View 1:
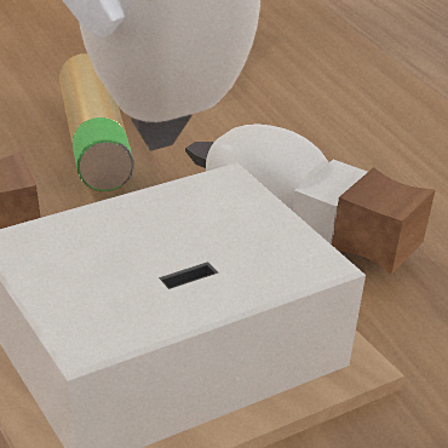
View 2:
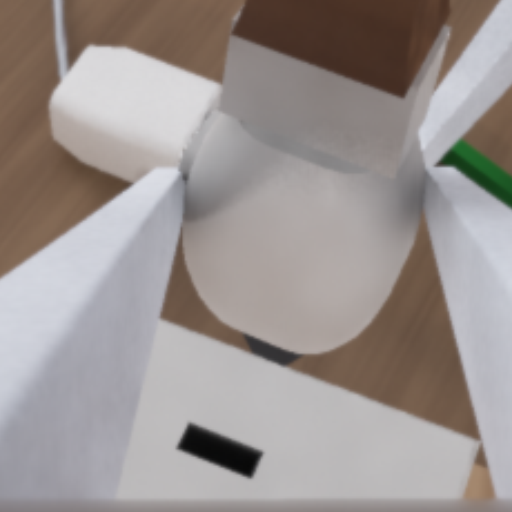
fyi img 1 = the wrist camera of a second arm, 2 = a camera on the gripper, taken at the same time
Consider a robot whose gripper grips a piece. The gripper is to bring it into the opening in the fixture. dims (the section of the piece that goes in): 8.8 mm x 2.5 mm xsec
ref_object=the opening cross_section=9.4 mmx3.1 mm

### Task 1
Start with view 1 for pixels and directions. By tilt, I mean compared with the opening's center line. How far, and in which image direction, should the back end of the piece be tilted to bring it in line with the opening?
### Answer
4° to the left
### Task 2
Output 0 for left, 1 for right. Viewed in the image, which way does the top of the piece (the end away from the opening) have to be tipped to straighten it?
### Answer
0
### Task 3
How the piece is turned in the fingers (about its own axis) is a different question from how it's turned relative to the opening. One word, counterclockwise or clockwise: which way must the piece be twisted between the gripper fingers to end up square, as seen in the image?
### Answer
counterclockwise
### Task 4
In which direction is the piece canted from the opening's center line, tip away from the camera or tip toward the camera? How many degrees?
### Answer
Away, 11 deg
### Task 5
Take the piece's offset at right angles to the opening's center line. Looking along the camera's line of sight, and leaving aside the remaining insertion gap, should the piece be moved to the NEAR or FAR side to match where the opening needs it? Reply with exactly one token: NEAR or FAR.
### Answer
FAR
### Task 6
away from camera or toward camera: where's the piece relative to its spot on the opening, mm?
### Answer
toward camera, 3 mm
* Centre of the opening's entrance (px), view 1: (188, 275)
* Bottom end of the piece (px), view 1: (160, 146)
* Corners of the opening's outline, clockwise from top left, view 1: (161, 278), (207, 263), (216, 272), (169, 287)
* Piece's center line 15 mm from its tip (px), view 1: (165, 58)
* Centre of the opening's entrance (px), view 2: (219, 450)
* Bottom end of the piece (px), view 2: (270, 357)
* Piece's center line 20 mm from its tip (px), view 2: (298, 230)
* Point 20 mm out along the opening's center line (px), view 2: (221, 372)
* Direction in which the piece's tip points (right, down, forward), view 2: [-0.15, 0.77, 0.62]
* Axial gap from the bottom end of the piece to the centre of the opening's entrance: 26 mm
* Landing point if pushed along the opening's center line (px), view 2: (262, 462)
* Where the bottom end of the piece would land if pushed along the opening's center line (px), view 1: (163, 286)
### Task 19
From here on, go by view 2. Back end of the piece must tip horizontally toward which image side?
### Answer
Left
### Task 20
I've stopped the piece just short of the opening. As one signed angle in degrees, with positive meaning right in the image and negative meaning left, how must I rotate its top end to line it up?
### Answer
-6°
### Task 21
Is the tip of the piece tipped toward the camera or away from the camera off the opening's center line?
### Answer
Toward
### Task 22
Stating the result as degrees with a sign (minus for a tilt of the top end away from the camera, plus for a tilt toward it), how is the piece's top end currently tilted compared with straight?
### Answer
-10°
